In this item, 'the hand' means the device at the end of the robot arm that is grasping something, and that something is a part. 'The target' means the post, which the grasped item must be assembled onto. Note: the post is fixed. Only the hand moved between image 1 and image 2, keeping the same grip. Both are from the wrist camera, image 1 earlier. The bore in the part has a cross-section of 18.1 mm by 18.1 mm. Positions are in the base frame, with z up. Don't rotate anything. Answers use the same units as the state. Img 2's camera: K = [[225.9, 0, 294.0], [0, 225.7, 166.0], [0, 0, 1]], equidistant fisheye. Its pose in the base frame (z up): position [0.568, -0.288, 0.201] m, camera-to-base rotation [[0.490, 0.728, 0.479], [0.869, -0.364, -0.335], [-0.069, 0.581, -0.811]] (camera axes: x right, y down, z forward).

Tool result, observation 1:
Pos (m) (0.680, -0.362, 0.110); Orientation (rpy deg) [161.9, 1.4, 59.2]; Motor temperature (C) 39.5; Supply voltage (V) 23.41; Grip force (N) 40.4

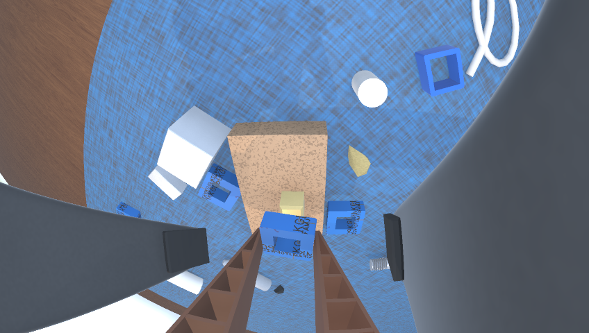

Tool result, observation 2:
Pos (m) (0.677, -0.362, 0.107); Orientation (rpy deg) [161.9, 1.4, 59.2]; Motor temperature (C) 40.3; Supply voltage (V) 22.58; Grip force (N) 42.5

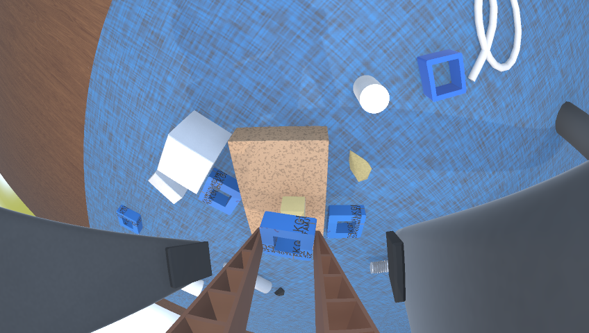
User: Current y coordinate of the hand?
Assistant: -0.362 m
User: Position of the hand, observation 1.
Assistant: (0.680, -0.362, 0.110)
